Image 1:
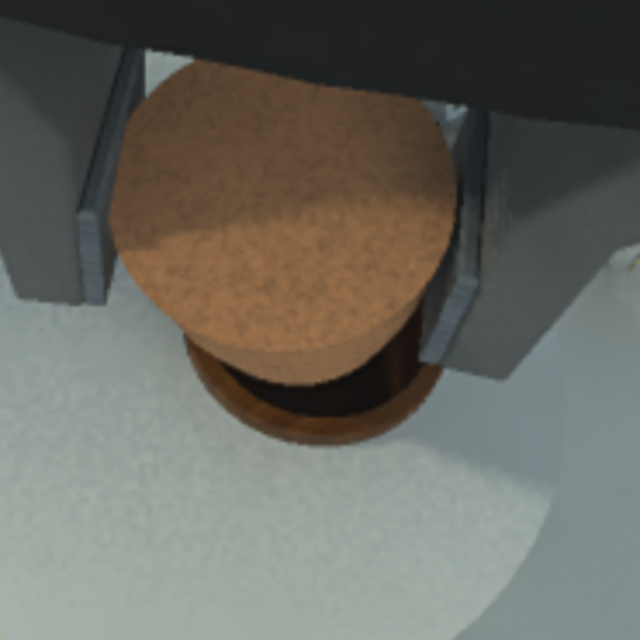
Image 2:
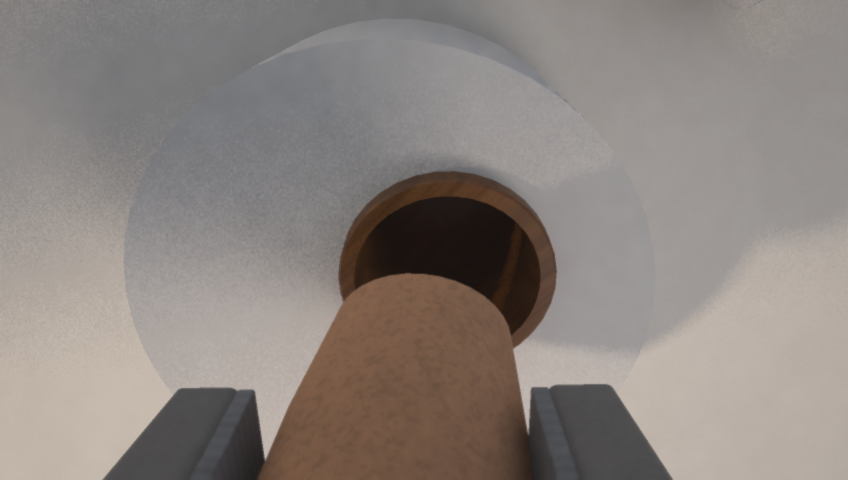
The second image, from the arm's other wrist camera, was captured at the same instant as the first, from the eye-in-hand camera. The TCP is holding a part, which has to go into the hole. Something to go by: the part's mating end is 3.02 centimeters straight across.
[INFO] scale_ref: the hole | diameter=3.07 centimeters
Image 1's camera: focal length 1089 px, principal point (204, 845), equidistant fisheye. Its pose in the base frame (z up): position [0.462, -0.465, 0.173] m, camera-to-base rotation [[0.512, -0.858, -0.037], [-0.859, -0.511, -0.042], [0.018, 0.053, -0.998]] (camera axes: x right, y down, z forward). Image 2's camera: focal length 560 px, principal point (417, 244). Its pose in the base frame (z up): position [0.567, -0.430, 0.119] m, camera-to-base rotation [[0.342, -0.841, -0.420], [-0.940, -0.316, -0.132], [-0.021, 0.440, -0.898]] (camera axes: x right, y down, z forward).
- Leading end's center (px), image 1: (296, 281)
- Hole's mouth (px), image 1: (320, 311)
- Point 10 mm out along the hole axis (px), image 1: (329, 279)
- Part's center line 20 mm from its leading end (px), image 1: (287, 232)
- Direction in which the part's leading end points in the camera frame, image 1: [0.12, -0.24, 0.96]
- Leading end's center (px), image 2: (421, 340)
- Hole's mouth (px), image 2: (447, 283)
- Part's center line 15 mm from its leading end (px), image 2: (408, 429)
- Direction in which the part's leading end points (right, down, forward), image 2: [0.12, -0.62, 0.78]
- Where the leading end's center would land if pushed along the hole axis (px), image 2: (422, 296)
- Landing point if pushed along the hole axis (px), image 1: (287, 322)
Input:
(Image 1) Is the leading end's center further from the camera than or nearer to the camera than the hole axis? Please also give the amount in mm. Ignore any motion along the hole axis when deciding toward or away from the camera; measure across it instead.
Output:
2.8 mm nearer
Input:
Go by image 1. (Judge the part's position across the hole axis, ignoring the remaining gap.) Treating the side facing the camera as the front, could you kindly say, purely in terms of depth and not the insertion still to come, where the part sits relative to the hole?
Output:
In front of it
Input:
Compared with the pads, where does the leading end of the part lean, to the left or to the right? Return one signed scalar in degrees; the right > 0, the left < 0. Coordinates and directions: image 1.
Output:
+6
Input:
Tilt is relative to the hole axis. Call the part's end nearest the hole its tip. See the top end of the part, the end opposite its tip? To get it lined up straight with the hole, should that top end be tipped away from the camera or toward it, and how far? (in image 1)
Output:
Away from the camera, 13 degrees.
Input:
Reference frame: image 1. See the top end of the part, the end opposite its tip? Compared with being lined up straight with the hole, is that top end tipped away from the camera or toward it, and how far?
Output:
Toward the camera, 13 degrees.
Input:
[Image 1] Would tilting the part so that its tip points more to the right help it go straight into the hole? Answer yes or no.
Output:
no
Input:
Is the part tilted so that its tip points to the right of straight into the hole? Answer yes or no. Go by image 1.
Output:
yes
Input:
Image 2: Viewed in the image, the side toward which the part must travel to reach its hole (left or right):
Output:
Right
